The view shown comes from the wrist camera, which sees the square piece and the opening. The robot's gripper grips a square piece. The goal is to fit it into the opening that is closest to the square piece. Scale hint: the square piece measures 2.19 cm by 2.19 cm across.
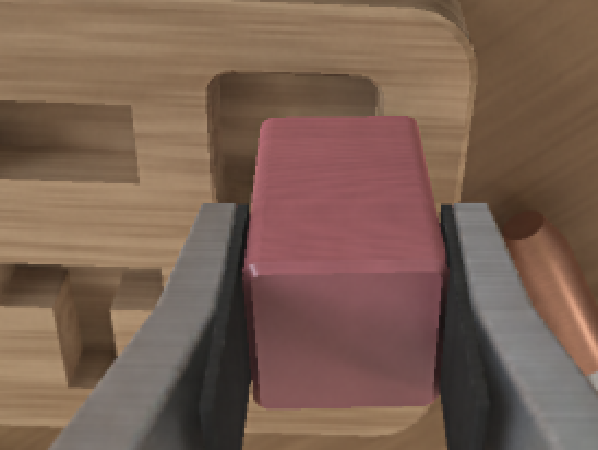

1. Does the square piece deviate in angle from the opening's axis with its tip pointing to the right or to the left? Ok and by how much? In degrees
2° left
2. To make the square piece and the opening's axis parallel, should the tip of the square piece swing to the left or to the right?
right
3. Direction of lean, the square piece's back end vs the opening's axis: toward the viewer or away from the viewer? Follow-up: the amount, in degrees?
1° toward
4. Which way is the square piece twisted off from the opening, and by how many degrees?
Counterclockwise, 2°
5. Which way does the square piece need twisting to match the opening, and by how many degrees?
Clockwise, 2°
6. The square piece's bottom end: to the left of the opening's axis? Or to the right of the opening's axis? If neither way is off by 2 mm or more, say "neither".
right
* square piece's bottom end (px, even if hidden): [339, 181]
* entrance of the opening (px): [295, 151]
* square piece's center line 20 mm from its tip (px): [343, 266]
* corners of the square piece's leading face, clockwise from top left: [266, 120], [411, 118], [405, 236], [273, 238]
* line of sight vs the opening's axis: 30°
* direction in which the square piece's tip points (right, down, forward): [-0.03, -0.55, 0.84]
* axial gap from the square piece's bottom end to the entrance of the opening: 8 mm
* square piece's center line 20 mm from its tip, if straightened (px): [338, 267]
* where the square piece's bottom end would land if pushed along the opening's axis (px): [339, 153]
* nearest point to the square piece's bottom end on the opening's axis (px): [292, 178]
